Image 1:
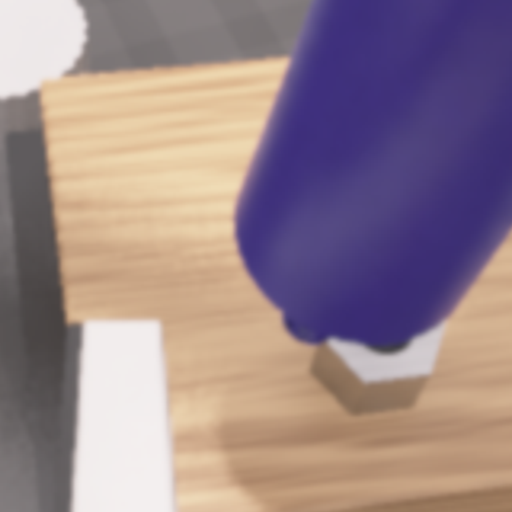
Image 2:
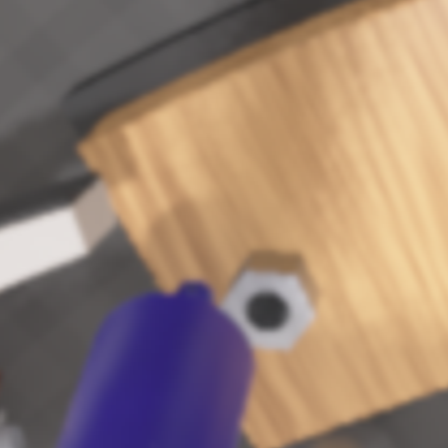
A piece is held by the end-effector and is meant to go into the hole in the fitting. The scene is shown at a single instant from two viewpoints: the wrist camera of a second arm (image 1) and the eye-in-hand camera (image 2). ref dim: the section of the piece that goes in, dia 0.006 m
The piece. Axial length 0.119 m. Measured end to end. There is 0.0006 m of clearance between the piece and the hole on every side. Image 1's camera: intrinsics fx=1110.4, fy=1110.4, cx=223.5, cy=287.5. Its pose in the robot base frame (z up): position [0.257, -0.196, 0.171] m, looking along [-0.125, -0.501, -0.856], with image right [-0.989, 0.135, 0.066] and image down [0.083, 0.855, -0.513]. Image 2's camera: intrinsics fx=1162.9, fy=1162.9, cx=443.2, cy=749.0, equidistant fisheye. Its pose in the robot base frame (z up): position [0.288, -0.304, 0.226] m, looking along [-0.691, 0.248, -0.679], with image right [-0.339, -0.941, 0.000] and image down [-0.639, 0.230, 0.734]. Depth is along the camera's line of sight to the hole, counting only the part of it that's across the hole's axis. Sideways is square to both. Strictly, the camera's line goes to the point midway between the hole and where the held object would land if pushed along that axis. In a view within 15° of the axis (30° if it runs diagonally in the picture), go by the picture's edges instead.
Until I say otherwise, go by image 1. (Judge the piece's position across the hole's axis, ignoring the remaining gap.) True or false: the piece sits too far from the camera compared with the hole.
False
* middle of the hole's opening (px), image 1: (383, 326)
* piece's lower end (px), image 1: (308, 319)
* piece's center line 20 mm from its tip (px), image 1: (367, 210)
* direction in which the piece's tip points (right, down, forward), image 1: [-0.18, 0.48, 0.86]
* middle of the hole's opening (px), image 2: (267, 311)
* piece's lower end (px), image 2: (194, 295)
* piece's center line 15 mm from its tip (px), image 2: (175, 355)
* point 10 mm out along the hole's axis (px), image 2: (258, 341)
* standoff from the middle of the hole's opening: 11.9 mm
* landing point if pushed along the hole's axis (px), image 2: (208, 262)
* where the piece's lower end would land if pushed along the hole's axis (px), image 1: (294, 373)

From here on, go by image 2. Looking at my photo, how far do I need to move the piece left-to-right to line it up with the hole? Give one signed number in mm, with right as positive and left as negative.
+10.9 mm

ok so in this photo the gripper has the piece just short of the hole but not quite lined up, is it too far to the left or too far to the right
too far to the left
